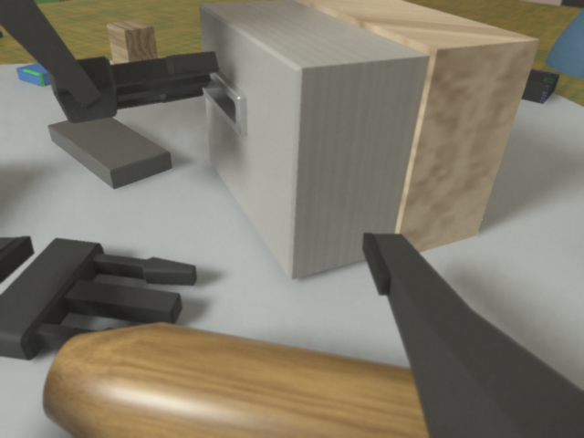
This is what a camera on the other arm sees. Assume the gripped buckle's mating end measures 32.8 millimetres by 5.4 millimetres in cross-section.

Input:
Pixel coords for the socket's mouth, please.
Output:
[218, 95]
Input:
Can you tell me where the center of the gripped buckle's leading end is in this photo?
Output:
[207, 75]
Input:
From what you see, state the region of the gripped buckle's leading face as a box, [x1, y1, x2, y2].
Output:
[198, 50, 219, 96]
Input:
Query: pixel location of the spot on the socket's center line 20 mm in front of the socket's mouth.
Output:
[153, 102]
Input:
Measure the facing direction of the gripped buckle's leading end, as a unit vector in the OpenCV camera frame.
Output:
[0.91, -0.25, 0.34]
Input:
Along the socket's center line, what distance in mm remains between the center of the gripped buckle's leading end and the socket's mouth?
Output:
2.7 mm
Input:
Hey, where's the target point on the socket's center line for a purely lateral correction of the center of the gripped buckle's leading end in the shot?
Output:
[209, 96]
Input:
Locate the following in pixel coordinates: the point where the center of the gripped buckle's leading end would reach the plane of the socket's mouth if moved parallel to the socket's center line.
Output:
[216, 74]
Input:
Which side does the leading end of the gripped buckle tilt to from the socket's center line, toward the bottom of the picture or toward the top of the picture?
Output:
up
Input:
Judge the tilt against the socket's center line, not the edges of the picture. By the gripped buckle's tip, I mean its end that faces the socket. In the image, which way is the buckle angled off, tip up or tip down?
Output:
Tip up
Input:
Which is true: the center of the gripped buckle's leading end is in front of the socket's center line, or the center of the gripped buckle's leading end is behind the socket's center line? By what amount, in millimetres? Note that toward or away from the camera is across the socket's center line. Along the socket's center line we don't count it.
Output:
in front, 1.4 mm
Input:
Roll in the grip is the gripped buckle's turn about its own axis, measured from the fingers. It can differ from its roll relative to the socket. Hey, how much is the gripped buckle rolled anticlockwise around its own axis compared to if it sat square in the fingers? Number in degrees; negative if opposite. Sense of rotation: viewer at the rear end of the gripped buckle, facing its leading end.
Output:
+16
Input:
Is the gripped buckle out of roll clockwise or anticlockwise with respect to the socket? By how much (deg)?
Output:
anticlockwise, 33°
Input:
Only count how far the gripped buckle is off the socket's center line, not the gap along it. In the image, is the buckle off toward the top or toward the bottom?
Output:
Top
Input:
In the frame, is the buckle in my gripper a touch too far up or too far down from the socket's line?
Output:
up
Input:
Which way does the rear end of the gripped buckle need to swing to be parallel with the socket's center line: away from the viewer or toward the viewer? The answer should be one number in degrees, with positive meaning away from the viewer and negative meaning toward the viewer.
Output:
-1
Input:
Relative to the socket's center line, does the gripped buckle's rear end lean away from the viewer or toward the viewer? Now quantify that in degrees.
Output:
away, 1°
